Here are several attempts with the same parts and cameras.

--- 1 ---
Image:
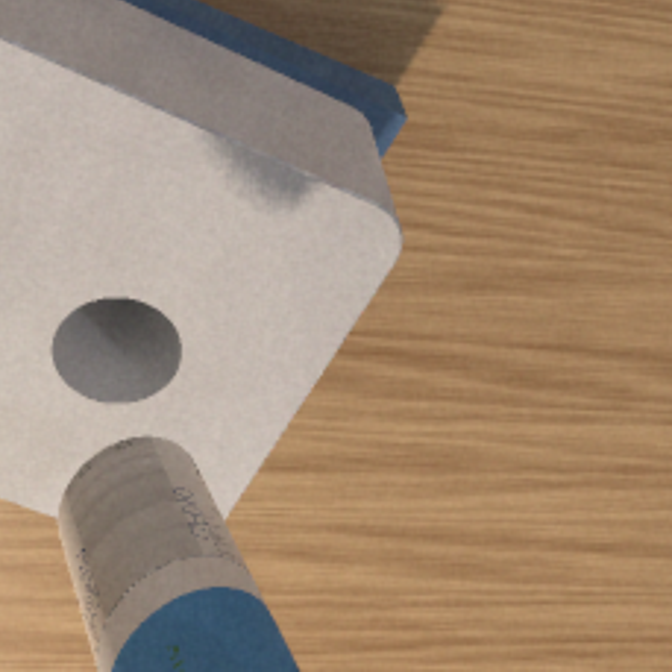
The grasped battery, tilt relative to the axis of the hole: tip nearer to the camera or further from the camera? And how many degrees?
Further, 11°
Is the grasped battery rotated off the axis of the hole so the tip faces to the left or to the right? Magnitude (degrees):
Left, 18°
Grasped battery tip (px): (130, 502)

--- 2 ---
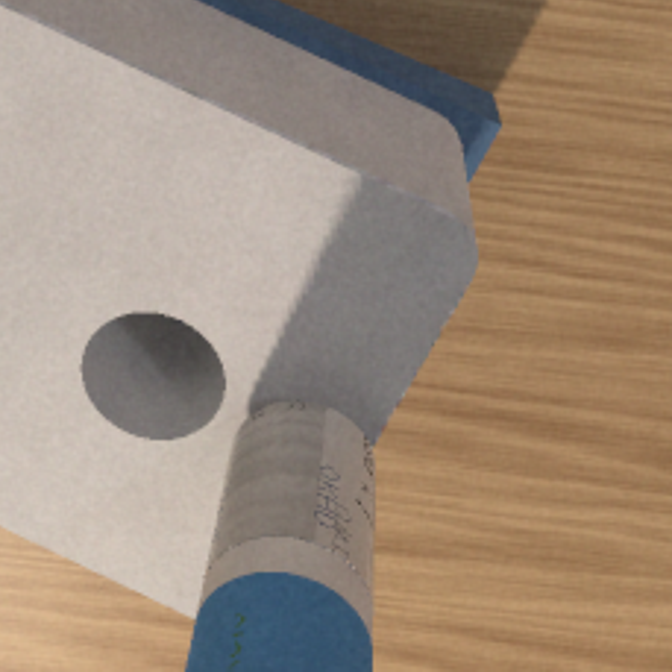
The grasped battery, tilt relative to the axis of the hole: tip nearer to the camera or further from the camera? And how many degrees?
0°
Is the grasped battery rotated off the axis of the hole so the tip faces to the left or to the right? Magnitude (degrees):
0°
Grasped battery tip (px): (302, 461)

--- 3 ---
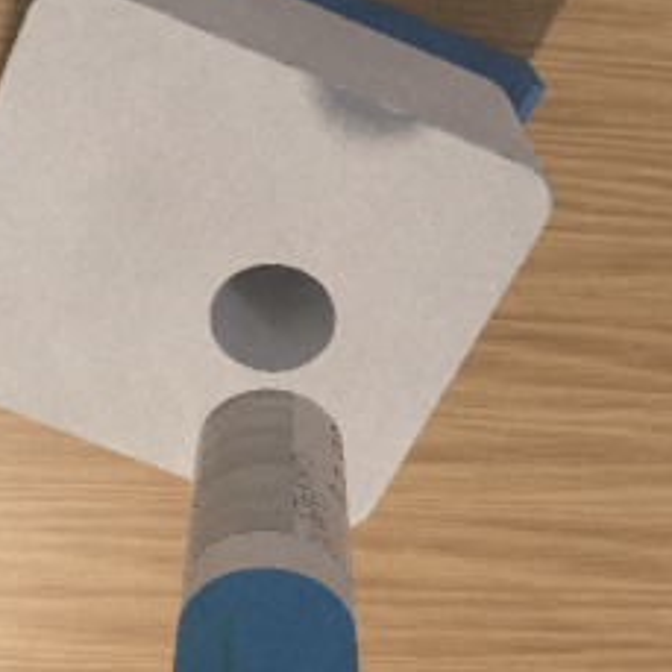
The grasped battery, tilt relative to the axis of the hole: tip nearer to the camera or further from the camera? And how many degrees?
0°
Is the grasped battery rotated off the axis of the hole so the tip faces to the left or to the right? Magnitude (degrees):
0°
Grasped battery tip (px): (270, 447)

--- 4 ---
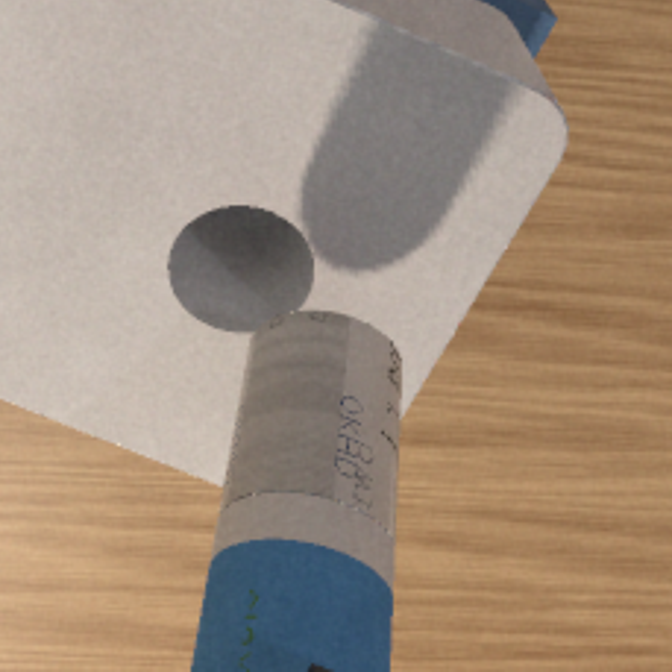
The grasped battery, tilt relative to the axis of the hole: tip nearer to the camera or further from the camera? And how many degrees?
Nearer, 18°
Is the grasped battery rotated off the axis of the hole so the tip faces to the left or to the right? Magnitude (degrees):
Right, 7°
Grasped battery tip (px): (325, 356)

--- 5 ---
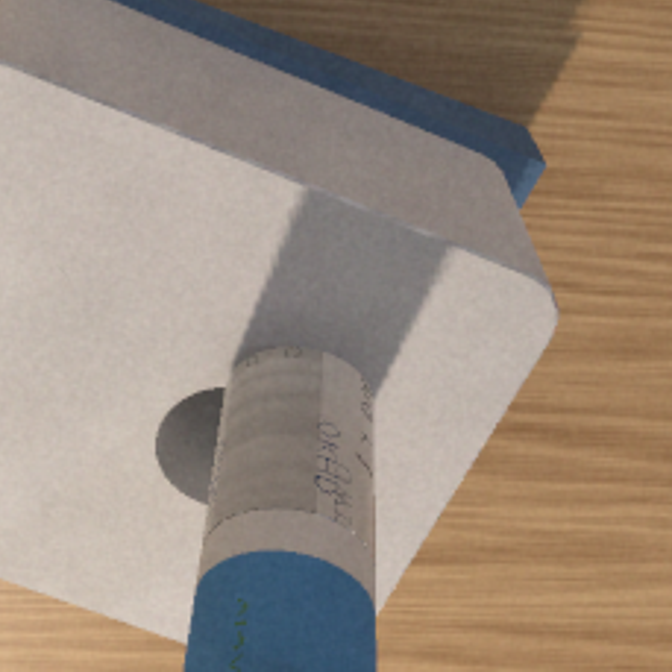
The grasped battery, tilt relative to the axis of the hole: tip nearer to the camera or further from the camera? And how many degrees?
Nearer, 8°
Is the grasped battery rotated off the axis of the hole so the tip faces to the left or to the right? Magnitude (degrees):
Right, 5°
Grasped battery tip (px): (298, 399)

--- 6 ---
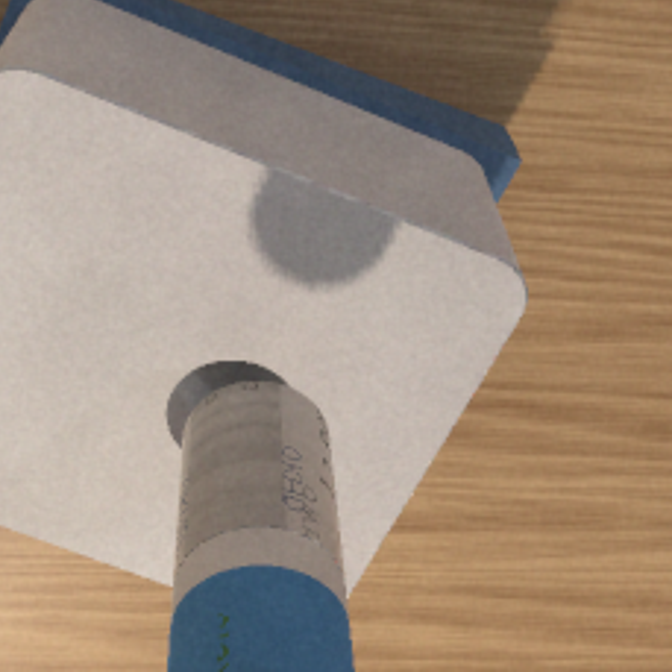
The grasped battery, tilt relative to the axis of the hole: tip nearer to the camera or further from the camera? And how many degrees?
Nearer, 1°
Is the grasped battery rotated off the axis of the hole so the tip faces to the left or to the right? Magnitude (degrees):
Left, 2°
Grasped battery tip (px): (256, 438)
